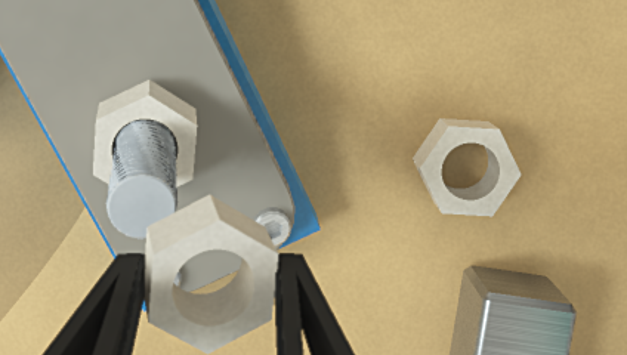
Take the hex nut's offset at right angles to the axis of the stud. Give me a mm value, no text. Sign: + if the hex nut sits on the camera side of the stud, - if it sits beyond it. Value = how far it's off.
-5

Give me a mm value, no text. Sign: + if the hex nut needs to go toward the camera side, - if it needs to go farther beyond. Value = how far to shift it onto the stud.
5

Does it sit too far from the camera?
Yes.

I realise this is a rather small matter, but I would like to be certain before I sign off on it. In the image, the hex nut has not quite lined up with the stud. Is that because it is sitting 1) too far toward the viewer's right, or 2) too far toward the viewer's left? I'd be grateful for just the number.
1

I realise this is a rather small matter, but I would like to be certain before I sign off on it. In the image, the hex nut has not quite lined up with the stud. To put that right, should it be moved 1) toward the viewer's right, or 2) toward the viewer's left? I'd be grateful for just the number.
2

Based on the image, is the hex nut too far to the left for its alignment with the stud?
No

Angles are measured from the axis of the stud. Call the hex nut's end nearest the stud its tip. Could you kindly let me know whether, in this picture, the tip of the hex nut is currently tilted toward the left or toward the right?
The tip is tilted toward the left.
